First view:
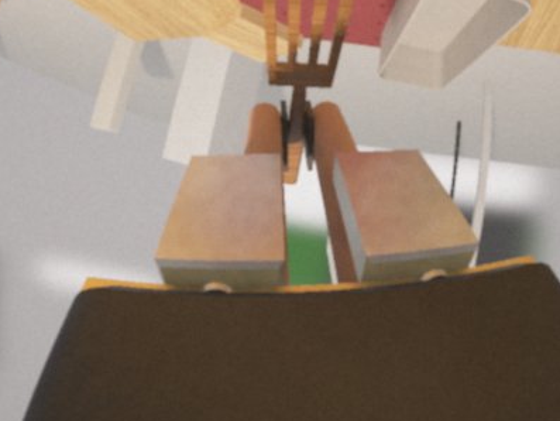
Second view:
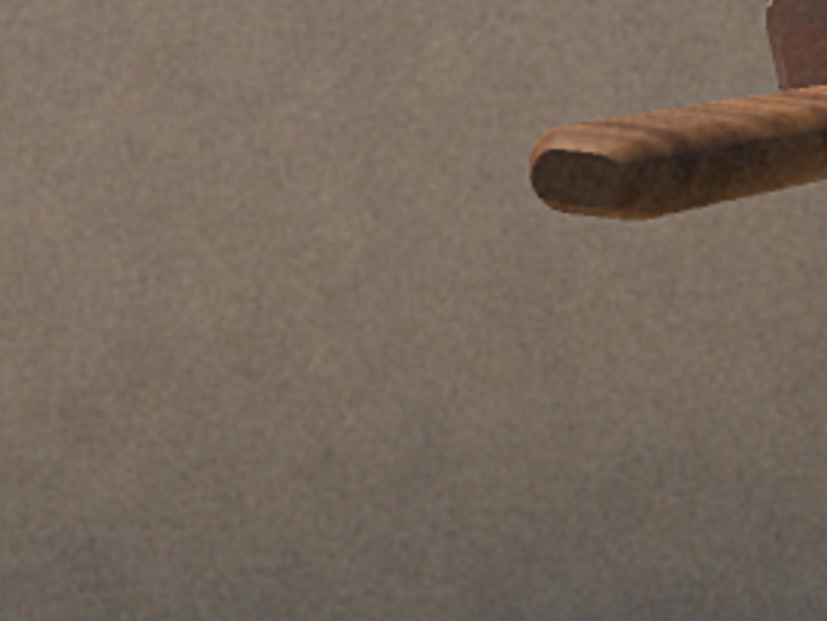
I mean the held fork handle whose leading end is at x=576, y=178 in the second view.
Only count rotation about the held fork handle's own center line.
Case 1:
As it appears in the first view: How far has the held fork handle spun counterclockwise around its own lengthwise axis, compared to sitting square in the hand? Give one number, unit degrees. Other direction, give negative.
-5
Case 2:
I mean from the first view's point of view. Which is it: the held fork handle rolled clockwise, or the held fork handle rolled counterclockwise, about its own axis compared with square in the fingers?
clockwise
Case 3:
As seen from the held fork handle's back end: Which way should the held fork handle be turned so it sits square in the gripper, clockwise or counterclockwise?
counterclockwise
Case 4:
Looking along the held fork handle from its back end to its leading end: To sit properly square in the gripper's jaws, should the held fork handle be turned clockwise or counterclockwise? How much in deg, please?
5° counterclockwise
